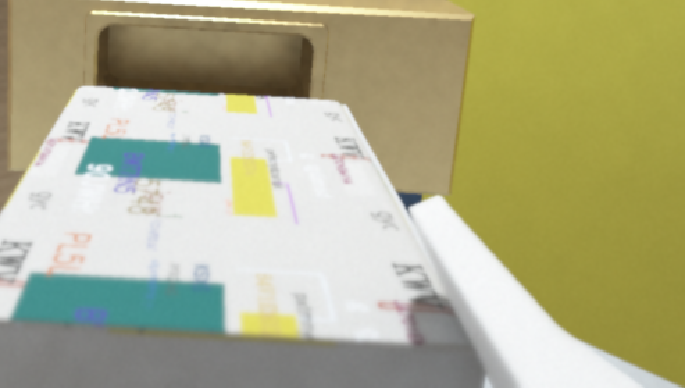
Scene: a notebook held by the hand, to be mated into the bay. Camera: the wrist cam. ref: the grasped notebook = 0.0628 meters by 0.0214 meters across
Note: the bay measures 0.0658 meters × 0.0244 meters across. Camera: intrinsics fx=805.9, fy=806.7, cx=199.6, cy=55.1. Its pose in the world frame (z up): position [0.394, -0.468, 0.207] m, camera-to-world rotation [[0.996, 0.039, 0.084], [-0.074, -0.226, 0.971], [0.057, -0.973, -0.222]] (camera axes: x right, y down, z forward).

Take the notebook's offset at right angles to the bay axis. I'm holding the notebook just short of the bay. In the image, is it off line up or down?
down
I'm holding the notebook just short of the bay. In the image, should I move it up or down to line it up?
up
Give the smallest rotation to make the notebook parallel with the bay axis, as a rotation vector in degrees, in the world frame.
[0, 0, 0]
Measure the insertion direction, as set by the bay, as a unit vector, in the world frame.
[0.08, 1.00, 0.00]
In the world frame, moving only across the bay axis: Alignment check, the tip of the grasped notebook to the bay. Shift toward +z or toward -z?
+z
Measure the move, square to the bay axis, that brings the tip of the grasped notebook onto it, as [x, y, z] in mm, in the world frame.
[-0.8, 0.1, 1.0]
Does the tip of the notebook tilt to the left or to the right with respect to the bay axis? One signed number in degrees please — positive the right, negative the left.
0
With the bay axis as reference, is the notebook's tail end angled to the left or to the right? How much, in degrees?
0°
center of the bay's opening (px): (204, 70)
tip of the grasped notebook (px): (207, 137)
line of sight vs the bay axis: 14°
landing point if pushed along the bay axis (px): (206, 73)
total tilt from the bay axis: 0°
